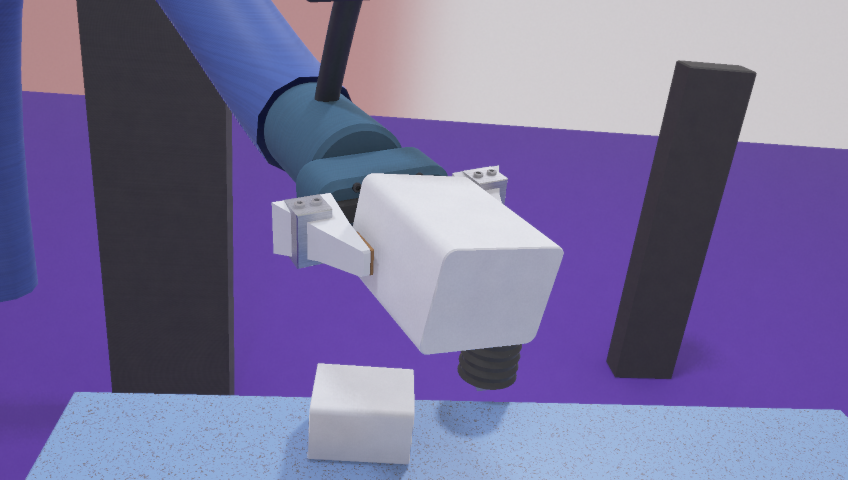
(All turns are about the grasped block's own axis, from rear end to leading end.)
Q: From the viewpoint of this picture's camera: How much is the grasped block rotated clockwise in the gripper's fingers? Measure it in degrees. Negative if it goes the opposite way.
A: 11
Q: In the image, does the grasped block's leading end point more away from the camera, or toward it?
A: toward
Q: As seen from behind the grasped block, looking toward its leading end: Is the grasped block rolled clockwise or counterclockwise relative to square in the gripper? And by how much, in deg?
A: counterclockwise, 11°
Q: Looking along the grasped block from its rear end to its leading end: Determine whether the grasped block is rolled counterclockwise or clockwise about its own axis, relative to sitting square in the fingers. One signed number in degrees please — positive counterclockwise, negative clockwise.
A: 11
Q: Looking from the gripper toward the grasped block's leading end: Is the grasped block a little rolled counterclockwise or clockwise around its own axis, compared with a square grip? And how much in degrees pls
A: counterclockwise, 11°
